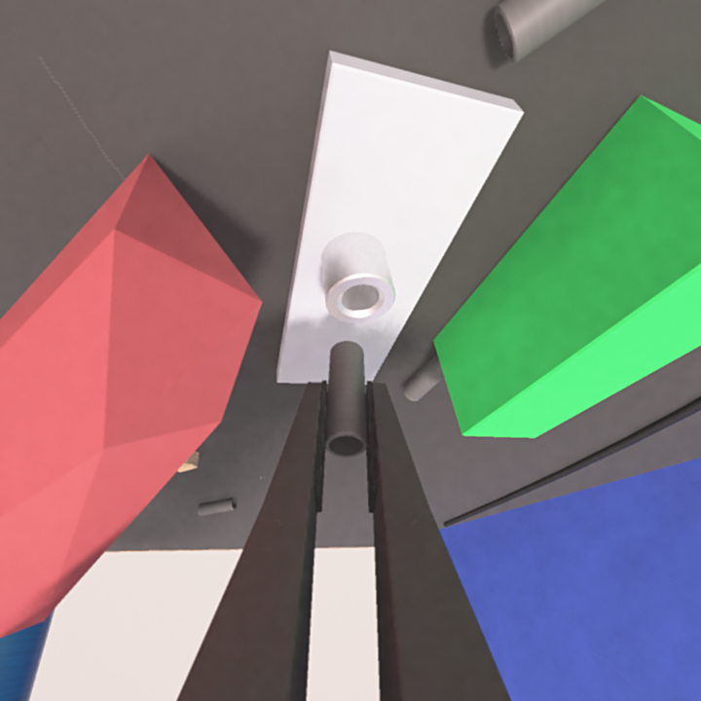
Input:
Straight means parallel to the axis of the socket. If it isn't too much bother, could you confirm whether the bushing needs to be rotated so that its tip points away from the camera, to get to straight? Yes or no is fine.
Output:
No

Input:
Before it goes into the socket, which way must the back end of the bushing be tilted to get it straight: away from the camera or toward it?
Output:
The back end must be tilted 15° away from the camera.

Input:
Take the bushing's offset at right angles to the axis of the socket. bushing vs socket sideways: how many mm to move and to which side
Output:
5.7 mm, right

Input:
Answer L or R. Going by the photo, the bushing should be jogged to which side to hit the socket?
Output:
R

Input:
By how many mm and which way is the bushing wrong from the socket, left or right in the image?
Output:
5.7 mm left

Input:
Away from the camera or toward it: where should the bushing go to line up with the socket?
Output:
Toward it

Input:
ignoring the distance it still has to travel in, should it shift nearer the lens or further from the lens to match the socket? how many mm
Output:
nearer the lens, 15.0 mm

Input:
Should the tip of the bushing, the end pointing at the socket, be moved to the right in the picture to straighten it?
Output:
No

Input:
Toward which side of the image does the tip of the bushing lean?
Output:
Right

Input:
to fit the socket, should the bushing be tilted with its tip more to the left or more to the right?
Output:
left
